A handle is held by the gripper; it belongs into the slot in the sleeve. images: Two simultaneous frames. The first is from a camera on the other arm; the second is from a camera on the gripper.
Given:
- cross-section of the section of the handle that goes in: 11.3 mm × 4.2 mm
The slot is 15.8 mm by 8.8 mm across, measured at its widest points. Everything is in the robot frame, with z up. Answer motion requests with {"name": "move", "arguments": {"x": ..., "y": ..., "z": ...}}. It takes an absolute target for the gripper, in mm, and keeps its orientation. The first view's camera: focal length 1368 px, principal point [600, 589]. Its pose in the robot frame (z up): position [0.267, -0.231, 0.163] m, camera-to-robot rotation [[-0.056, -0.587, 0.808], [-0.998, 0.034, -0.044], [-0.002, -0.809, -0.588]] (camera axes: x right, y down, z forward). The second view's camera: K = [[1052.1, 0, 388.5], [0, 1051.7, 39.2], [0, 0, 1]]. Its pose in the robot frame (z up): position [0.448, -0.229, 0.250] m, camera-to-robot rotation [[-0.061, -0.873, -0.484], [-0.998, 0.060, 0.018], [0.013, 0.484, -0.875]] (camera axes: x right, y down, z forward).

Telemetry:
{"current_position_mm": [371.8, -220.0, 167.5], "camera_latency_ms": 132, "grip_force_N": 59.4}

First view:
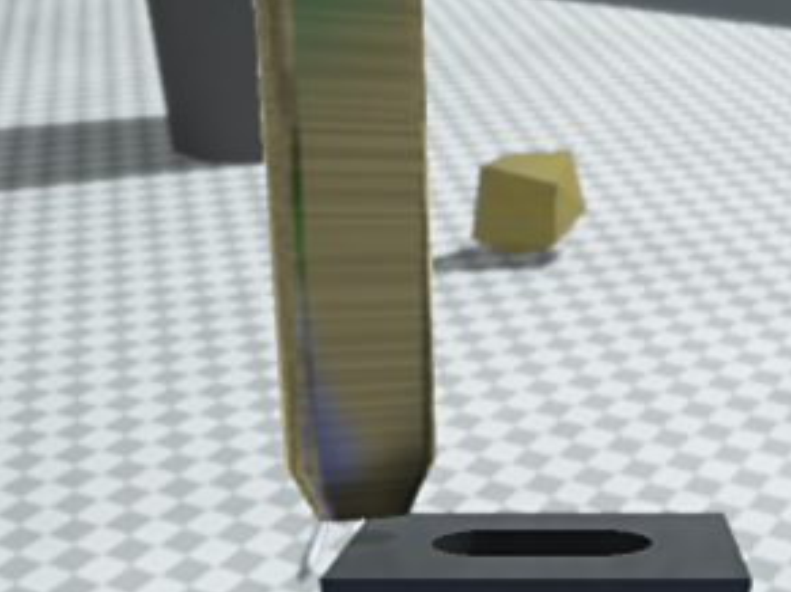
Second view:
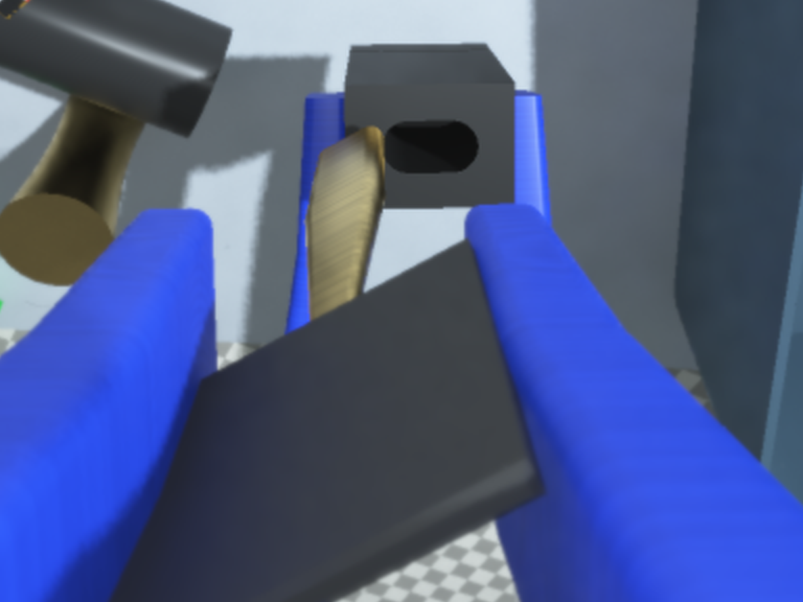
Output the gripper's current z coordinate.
167.5
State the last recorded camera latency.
132 ms
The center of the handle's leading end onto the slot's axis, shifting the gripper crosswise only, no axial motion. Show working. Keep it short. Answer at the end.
Now at [371.8, -220.0, 167.5]
Move by [-1.7, -12.8, 0.4]
x: 371.8 - 1.7 = 370.1
y: -220.0 - 12.8 = -232.8
z: 167.5 + 0.4 = 167.9
Answer: {"name": "move", "arguments": {"x": 370.1, "y": -232.8, "z": 167.9}}
